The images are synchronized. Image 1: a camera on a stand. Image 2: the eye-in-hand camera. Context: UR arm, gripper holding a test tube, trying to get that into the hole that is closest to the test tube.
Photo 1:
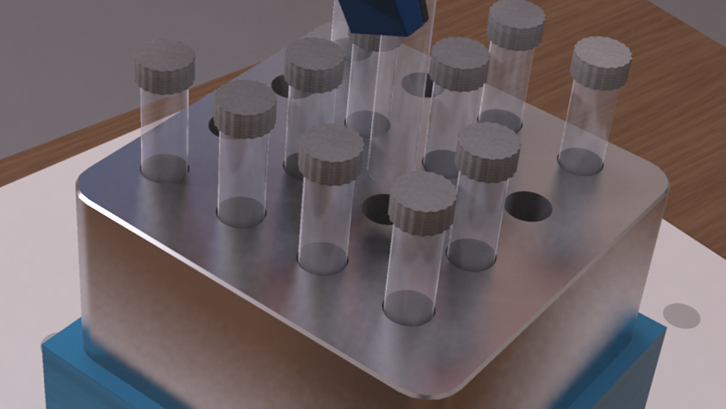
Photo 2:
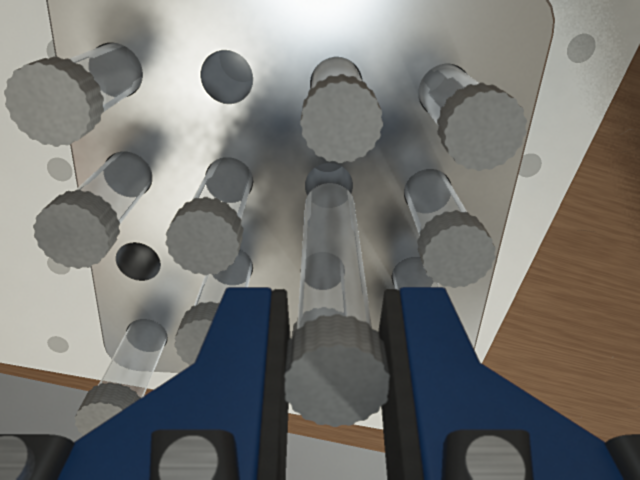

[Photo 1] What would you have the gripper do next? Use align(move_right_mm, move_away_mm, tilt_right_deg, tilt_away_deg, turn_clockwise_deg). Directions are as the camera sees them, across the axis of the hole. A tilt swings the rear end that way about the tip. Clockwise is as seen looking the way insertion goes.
align(0.0, 0.0, 0, 0, 0)
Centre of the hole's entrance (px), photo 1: (386, 209)
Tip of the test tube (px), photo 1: (390, 173)
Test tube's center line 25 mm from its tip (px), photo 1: (403, 60)
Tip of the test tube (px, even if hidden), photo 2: (329, 203)
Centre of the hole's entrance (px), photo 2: (328, 186)
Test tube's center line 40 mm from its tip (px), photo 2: (335, 346)
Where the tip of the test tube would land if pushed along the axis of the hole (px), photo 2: (328, 186)
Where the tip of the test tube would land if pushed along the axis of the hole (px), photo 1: (386, 209)
